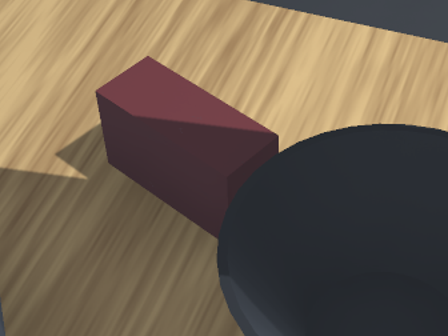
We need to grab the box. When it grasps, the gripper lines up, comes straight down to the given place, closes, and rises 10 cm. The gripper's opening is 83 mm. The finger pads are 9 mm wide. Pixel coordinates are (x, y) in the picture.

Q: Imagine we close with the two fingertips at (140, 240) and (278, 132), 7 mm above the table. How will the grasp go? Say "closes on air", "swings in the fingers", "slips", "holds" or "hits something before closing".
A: holds
